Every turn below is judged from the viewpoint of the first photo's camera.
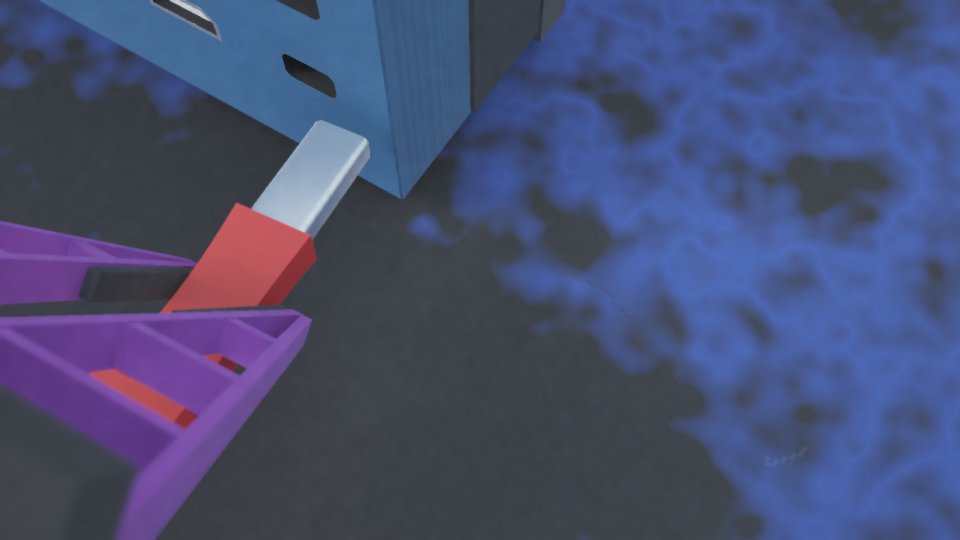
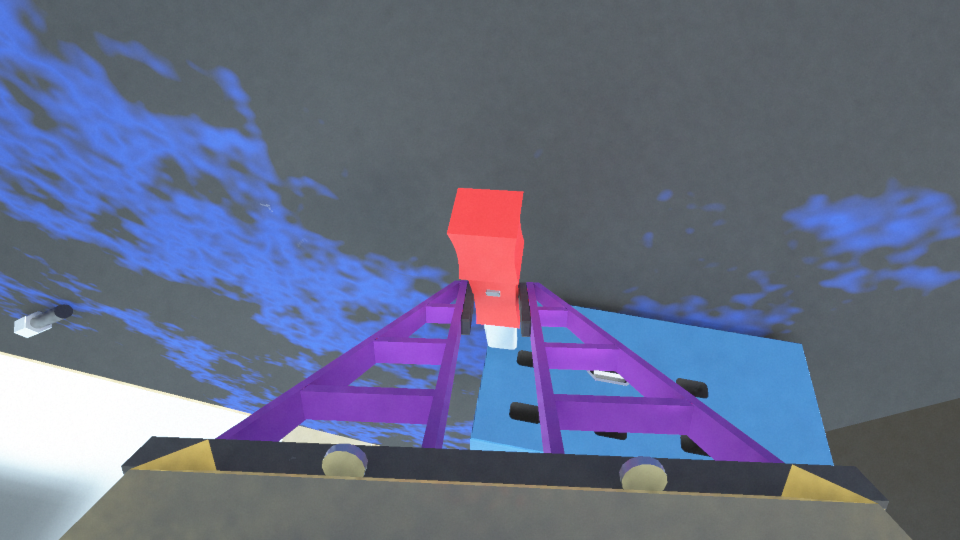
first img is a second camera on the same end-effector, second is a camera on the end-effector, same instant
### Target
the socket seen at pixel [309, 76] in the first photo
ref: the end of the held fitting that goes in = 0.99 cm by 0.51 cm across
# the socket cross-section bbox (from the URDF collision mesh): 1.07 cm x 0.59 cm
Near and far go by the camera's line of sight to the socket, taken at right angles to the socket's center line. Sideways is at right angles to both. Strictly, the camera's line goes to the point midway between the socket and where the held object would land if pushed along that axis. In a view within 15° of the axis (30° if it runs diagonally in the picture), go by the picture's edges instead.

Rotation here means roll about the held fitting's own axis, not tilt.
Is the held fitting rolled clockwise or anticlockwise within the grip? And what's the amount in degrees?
Clockwise, 6.6°
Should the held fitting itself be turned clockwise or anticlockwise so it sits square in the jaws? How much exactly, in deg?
Anticlockwise, 6.6°
